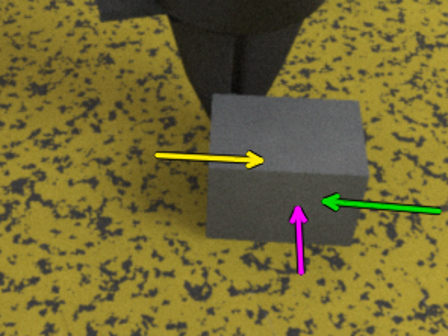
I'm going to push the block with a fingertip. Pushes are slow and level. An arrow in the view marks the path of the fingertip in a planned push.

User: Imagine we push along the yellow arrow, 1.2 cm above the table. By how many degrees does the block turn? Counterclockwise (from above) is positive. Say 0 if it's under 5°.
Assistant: -39
